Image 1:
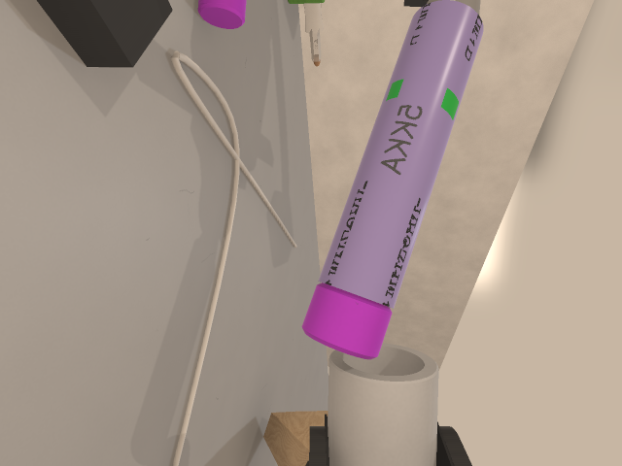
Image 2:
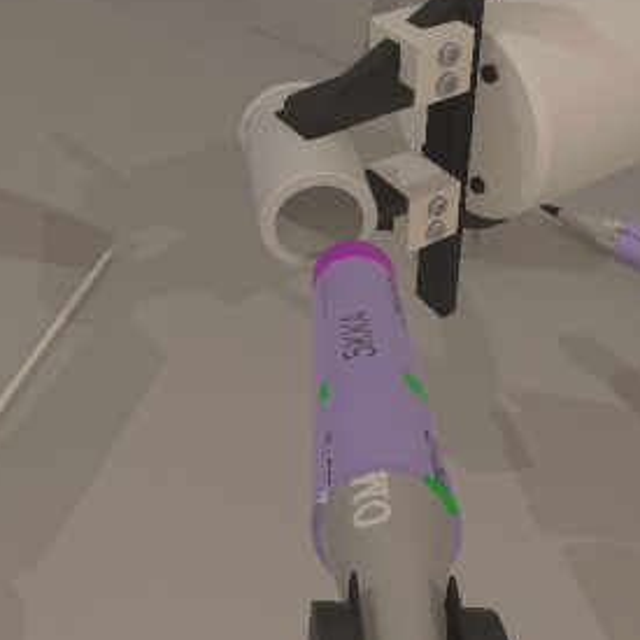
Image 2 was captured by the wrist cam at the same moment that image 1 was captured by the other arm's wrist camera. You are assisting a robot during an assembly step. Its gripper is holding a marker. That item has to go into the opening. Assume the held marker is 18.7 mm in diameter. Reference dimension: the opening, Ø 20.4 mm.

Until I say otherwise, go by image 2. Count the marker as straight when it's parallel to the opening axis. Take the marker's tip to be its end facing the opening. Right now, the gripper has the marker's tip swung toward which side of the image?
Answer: Right
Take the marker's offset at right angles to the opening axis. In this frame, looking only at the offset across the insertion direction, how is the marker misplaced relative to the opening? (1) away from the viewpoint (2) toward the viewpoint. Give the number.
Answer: 1
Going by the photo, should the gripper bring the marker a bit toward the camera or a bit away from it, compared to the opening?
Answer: A bit toward the camera, 13.1 mm.
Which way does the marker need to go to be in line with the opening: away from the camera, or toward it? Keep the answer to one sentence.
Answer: It needs to go toward the camera.
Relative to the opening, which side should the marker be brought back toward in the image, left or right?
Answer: Left
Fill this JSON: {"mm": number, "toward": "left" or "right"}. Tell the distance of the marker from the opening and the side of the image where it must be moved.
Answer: {"mm": 4.2, "toward": "left"}
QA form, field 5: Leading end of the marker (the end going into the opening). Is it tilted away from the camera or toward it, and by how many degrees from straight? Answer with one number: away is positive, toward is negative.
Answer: 20.0°
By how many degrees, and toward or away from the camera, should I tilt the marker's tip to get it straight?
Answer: 20.0 degrees, toward the camera.
